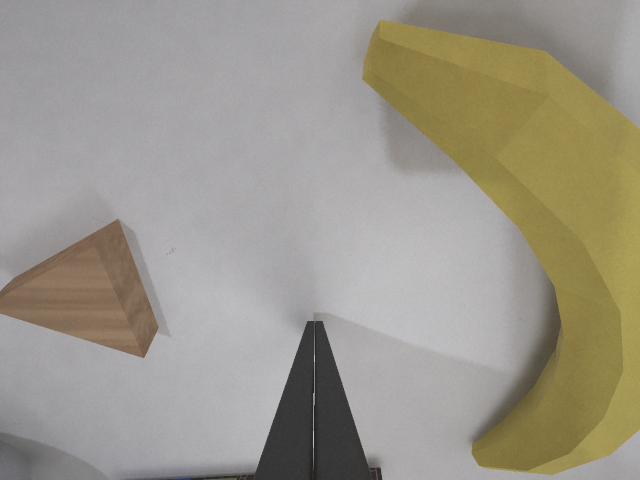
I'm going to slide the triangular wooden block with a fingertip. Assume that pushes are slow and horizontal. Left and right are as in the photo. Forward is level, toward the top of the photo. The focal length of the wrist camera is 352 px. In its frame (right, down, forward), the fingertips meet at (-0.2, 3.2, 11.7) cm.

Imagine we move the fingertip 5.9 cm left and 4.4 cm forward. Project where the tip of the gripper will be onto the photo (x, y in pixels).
(82, 223)

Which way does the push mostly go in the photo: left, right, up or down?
left

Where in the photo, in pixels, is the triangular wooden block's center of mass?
(87, 293)

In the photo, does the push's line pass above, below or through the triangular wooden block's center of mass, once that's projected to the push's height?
Above it

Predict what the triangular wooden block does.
It slides, and turns counterclockwise by about 30° (seen from above).
